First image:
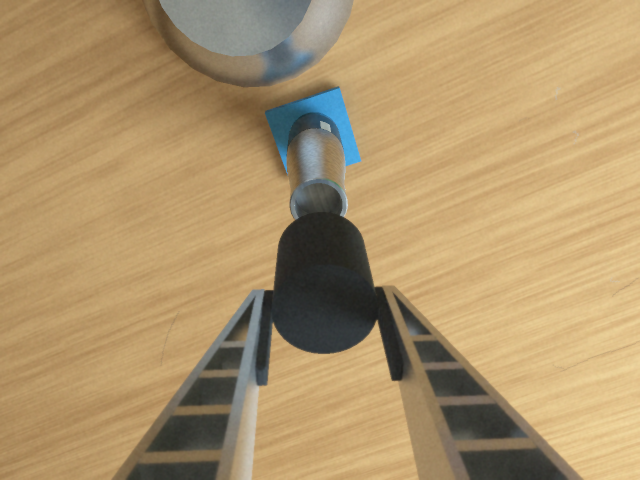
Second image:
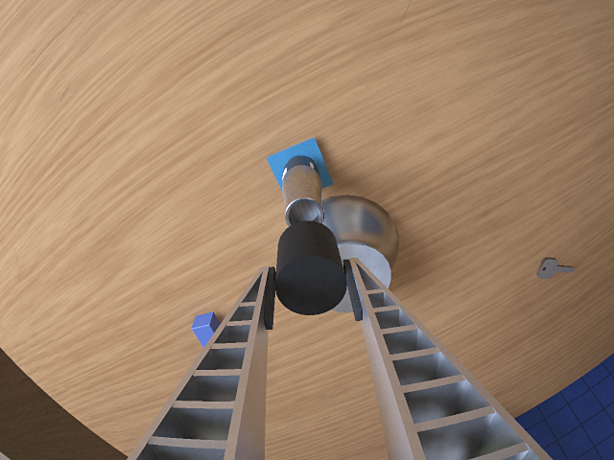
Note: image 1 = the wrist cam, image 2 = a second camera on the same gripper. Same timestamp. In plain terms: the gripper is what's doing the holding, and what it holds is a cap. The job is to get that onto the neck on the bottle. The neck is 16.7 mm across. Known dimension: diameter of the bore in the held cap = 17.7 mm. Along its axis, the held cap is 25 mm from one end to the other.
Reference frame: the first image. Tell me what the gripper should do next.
It's lined up and straight, so push it straight on.
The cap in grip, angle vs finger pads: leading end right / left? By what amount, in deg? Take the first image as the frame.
Right, 1 degree
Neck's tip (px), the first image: (318, 205)
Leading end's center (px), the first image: (321, 251)
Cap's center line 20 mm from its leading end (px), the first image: (324, 298)
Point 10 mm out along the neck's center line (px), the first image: (319, 220)
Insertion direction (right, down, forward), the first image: [-0.03, -0.45, 0.89]
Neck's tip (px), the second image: (304, 216)
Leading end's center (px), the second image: (307, 247)
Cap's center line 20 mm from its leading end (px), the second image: (310, 278)
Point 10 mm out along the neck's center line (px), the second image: (305, 226)
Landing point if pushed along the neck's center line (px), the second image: (304, 216)
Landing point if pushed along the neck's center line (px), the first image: (318, 205)
